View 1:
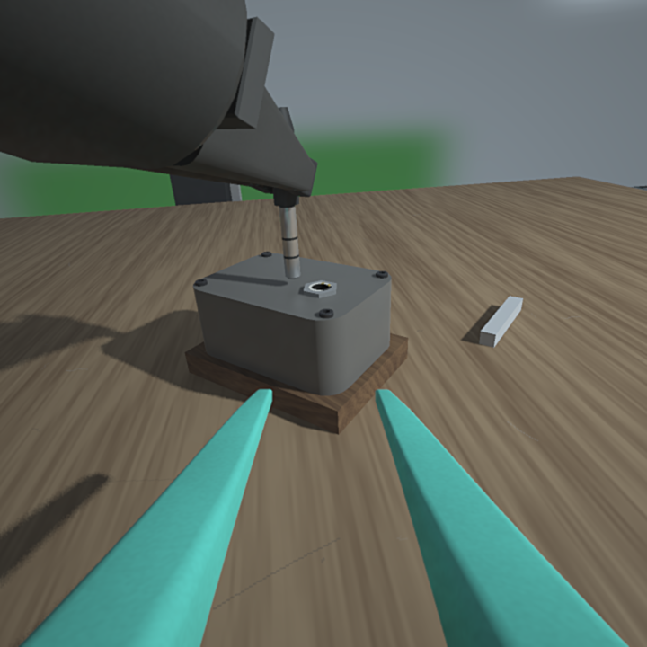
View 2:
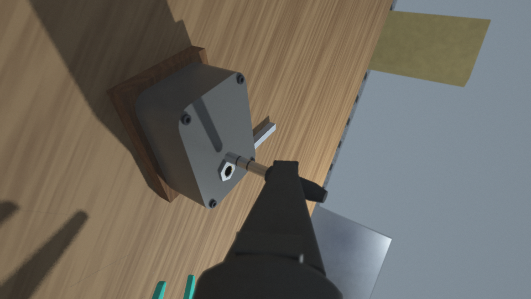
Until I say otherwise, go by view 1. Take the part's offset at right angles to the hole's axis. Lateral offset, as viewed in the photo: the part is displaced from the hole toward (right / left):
Left

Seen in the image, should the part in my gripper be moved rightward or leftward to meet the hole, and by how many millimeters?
Rightward, 11 mm

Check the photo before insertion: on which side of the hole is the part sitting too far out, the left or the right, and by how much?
The left, 11 mm

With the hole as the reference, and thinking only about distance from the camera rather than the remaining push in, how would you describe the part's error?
Further from the camera than the target
